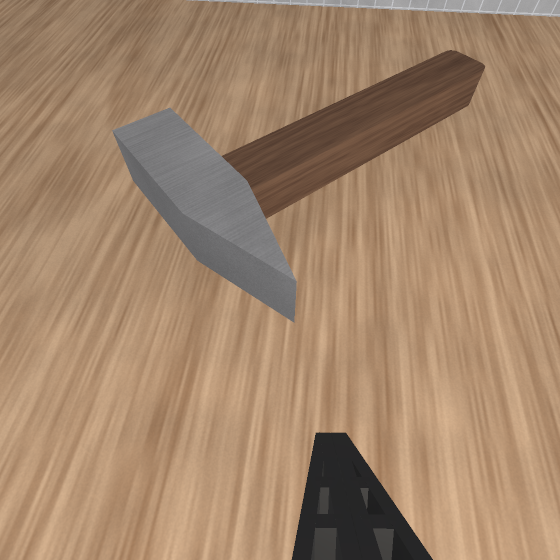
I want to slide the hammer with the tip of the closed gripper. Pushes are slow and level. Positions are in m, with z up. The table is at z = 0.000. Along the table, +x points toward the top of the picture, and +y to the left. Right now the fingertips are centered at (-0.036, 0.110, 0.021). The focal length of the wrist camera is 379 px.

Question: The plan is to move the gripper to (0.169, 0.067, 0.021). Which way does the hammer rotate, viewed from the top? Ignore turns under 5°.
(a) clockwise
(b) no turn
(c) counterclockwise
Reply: c

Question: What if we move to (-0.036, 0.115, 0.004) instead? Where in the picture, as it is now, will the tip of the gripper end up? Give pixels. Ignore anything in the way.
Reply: (310, 449)
